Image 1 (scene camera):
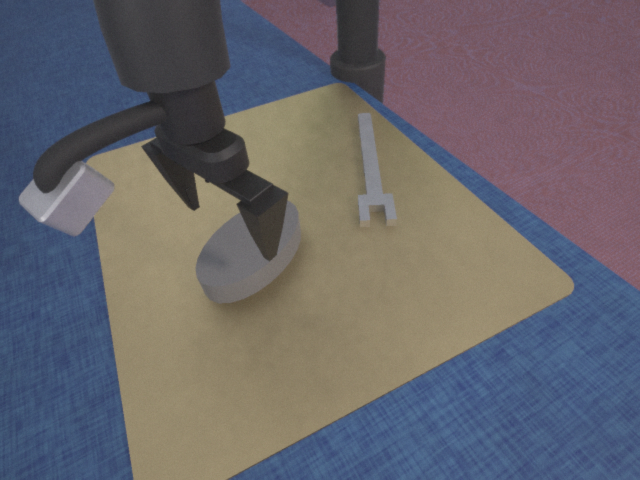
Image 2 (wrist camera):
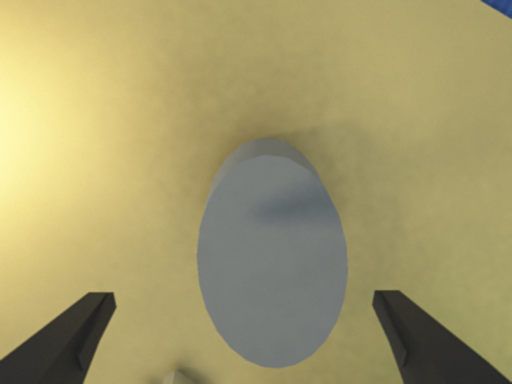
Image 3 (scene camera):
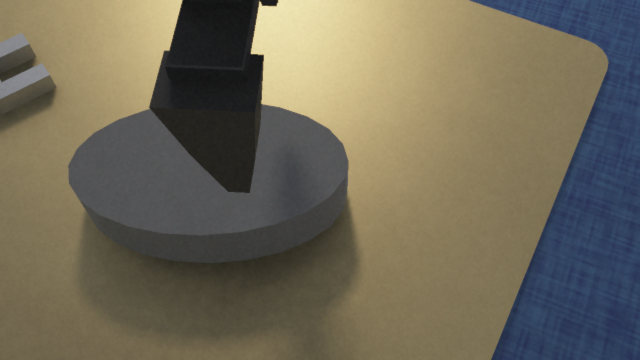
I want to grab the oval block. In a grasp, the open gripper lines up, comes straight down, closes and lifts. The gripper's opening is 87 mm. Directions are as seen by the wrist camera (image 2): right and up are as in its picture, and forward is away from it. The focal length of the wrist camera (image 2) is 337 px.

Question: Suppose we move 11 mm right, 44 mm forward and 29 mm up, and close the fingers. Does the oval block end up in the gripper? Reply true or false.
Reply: true
